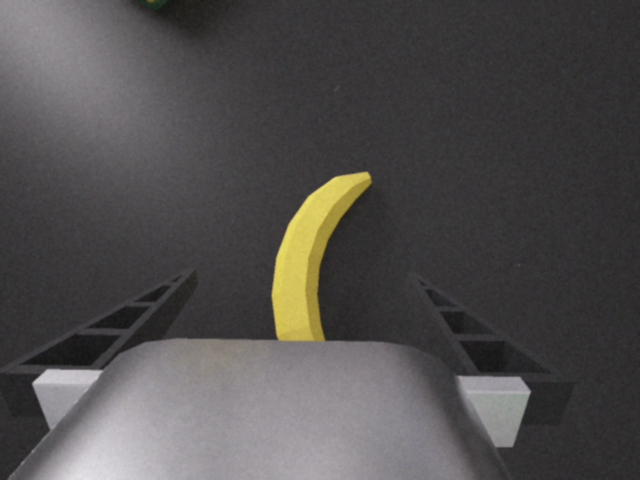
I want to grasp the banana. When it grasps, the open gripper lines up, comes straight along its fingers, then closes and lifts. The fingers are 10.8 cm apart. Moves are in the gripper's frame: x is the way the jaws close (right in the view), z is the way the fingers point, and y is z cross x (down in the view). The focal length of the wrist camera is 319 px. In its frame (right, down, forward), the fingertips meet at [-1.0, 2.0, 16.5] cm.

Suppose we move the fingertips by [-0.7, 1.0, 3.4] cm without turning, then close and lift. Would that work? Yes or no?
Yes

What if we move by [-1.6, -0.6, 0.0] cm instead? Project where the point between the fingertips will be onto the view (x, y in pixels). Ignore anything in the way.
[269, 268]

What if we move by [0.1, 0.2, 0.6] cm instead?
[303, 276]

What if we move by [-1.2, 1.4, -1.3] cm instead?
[274, 315]
